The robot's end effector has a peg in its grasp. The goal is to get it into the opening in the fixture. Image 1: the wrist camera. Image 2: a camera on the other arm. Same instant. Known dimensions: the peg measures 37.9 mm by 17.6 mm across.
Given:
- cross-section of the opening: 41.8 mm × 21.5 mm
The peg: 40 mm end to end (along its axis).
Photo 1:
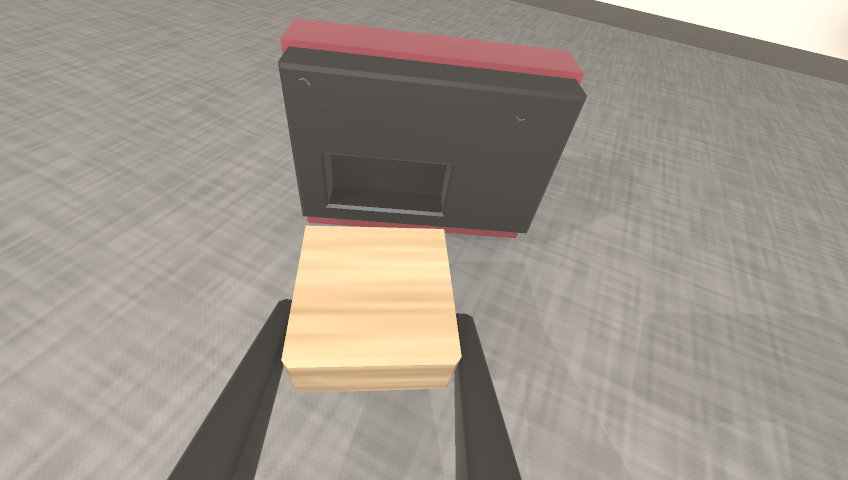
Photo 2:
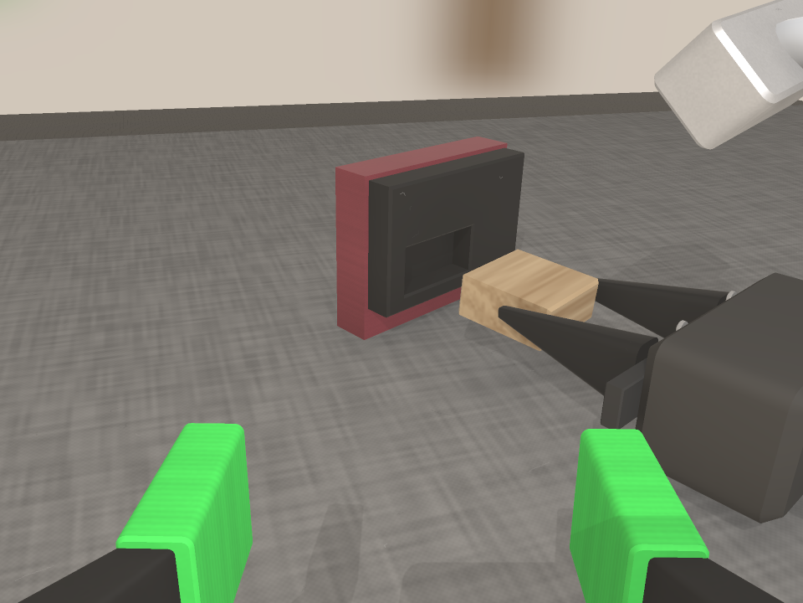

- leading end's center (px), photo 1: (376, 244)
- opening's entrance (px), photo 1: (387, 187)
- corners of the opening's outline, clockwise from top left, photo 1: (323, 155), (451, 166), (442, 214), (328, 205)
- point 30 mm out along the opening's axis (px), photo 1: (380, 251)
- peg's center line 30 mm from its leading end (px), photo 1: (374, 338)
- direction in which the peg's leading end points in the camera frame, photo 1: [-0.07, -0.76, 0.64]
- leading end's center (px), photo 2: (486, 279)
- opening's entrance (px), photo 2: (440, 260)
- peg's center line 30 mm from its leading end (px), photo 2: (550, 305)
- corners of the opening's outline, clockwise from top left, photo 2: (407, 248), (473, 226), (469, 270), (405, 295)
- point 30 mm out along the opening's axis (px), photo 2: (494, 281)
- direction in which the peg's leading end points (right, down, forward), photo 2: [-0.75, -0.35, 0.56]
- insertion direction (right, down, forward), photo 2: [-0.70, -0.32, 0.63]
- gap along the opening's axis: 27.5 mm
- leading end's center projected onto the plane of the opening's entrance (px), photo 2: (437, 260)
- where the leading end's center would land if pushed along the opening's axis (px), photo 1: (382, 186)
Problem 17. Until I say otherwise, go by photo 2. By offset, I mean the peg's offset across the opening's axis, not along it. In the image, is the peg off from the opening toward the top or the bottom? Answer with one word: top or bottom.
bottom
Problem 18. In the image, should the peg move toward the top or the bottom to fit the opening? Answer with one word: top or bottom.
top
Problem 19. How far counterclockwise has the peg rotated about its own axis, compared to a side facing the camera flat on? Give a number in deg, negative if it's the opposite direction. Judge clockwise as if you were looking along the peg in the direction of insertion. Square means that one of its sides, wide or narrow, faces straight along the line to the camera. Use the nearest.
29
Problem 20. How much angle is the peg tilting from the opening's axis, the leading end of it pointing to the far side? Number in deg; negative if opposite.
-5
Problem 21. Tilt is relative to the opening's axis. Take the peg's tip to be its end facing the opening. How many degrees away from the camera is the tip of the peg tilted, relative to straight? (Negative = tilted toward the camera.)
-5°
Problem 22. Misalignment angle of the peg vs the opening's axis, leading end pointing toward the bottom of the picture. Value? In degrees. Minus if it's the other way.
-1
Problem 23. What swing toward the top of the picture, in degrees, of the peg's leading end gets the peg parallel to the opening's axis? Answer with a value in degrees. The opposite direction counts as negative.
-1
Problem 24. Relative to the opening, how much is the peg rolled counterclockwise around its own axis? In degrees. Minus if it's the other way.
0
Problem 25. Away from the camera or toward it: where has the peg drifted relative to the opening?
Toward it
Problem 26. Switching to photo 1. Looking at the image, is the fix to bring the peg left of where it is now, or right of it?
The fix is to bring it right.
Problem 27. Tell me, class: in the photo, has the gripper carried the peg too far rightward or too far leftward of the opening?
It has carried it too far leftward.
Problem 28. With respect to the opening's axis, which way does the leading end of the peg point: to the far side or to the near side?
near side
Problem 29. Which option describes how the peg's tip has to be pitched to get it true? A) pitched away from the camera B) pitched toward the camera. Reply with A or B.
A
